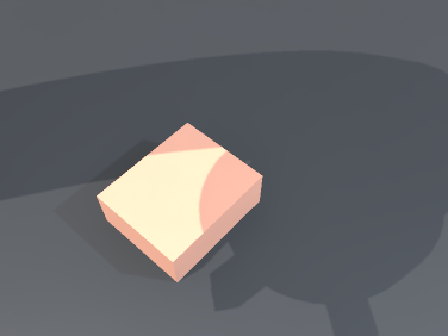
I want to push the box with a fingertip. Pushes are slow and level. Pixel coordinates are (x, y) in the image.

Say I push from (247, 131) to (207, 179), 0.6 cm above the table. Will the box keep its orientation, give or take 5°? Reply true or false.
true
